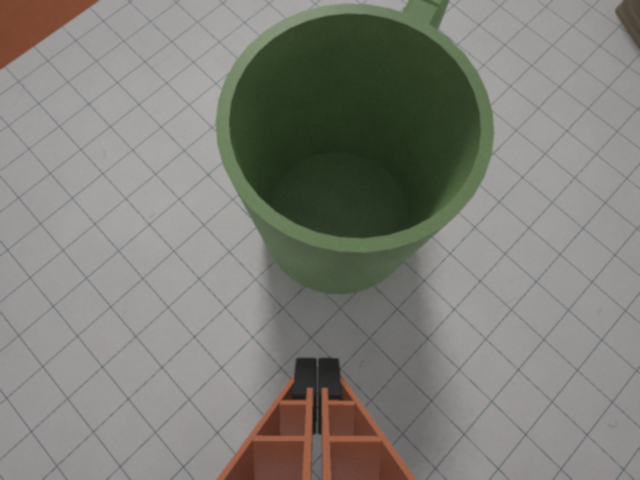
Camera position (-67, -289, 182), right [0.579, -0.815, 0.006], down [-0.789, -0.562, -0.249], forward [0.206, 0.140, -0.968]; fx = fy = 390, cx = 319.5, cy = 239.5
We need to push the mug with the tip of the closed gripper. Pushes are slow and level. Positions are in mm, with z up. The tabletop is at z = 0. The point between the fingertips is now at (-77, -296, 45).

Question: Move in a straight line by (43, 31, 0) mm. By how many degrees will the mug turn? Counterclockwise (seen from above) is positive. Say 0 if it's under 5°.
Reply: -7

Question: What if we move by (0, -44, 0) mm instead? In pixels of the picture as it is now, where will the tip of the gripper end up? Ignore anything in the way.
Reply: (430, 460)

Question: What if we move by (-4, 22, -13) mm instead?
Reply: (262, 344)

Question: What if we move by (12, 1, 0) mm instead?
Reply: (336, 343)

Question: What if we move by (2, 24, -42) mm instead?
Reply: (277, 331)

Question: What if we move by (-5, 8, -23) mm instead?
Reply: (292, 368)

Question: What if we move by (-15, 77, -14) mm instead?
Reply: (132, 285)

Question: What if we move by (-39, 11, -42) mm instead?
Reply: (242, 431)

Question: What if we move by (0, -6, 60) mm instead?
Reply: (345, 427)
